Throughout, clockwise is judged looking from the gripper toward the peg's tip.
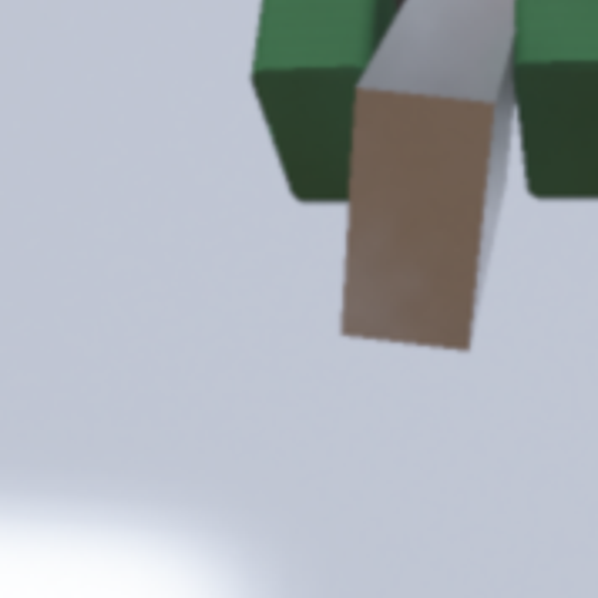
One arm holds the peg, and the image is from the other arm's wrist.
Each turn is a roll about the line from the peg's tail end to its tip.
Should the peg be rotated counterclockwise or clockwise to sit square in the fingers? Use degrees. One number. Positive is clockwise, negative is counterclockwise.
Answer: +8
